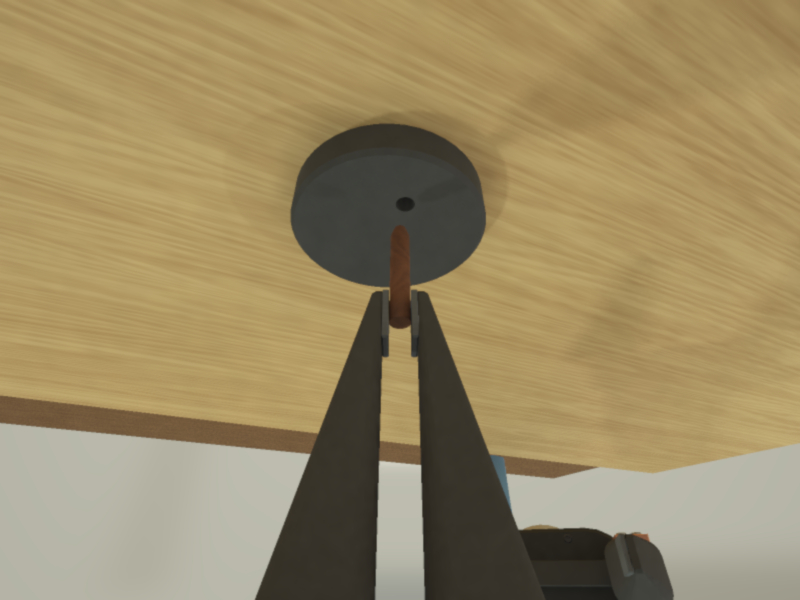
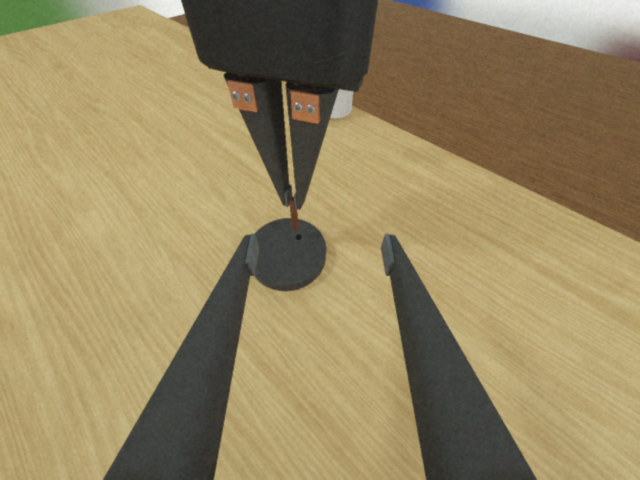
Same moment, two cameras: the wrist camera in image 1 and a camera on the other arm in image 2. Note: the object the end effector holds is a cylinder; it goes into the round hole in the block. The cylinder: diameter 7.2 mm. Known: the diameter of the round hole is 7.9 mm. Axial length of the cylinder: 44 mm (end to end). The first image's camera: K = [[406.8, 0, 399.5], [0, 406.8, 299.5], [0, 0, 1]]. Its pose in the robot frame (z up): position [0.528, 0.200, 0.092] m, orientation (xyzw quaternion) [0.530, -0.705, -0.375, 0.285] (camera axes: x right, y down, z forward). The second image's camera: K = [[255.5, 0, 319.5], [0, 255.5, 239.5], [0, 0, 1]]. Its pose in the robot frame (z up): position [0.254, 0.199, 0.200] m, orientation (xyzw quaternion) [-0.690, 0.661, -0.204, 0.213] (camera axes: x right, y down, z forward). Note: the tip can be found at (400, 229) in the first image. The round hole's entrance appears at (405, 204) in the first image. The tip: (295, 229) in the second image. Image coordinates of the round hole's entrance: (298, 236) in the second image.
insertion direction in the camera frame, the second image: [0.00, 0.56, 0.83]
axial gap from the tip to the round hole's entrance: 13.1 mm

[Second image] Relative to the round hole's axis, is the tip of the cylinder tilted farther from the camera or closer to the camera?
closer

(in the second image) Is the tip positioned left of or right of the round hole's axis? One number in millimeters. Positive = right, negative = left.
-2.3

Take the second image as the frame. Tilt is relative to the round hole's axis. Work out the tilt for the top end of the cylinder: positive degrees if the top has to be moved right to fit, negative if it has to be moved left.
-2°

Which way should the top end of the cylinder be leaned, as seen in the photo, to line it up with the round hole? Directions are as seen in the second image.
Left
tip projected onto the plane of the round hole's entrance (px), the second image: (296, 237)
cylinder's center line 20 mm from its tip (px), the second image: (294, 217)
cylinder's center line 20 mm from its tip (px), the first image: (400, 267)
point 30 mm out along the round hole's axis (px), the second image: (296, 219)
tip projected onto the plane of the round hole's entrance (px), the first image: (399, 205)
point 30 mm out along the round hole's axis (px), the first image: (406, 261)
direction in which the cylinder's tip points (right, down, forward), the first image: [0.00, -0.79, 0.61]

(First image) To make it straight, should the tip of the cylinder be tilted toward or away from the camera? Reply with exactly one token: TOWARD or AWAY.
TOWARD
